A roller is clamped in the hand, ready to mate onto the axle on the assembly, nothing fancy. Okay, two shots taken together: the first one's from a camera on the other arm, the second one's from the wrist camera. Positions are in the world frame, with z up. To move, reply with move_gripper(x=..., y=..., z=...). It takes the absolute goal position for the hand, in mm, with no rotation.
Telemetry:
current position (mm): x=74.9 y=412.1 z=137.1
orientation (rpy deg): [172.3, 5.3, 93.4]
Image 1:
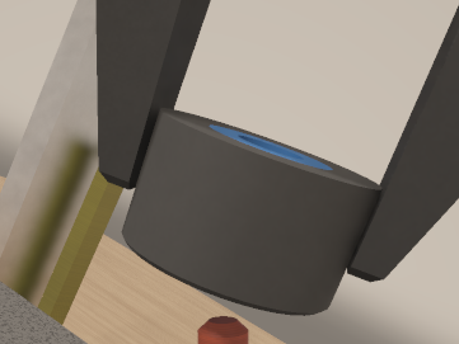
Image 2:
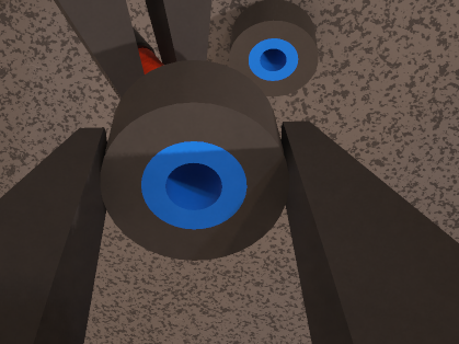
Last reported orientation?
[172.3, 5.3, 93.4]
